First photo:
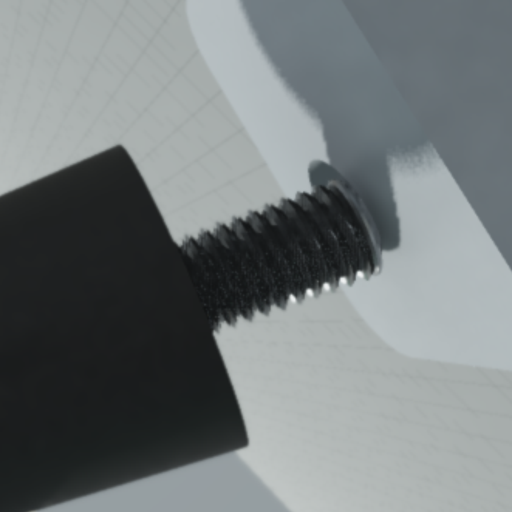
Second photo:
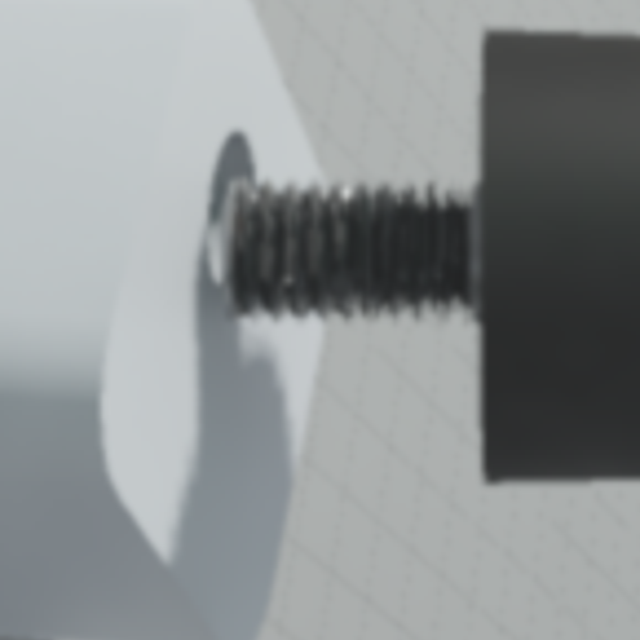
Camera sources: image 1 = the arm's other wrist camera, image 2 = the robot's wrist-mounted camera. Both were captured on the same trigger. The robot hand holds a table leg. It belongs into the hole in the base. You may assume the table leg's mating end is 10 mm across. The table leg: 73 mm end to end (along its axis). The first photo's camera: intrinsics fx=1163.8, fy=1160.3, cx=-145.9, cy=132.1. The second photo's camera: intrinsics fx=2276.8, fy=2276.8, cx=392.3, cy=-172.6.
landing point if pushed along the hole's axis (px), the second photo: (216, 249)
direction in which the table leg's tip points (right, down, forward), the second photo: [-1.00, 0.00, 0.07]
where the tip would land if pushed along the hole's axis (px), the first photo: (367, 221)
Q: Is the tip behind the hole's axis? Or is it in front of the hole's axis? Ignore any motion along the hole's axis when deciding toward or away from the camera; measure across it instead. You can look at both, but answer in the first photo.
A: in front
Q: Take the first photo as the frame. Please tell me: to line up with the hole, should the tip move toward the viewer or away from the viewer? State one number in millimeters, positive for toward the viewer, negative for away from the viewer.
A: -3.7
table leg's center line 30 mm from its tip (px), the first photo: (54, 337)
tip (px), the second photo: (229, 250)
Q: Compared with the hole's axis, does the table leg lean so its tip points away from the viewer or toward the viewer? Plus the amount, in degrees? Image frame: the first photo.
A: toward, 6 deg
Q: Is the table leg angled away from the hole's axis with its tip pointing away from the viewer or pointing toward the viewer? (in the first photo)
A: toward
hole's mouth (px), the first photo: (343, 209)
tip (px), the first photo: (358, 225)
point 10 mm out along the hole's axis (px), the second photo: (372, 216)
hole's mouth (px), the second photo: (233, 209)
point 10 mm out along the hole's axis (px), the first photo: (253, 259)
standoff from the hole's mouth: 1.0 mm
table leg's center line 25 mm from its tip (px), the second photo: (598, 253)
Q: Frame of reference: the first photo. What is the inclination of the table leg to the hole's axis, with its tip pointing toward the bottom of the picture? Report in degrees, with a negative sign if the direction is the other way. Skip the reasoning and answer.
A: 8
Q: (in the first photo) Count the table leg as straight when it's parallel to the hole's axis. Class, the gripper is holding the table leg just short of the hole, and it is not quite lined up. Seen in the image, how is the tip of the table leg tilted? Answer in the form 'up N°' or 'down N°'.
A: down 8°
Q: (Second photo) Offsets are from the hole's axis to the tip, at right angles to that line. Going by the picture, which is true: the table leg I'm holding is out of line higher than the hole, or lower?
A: lower
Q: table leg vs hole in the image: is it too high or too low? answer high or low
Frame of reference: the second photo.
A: low
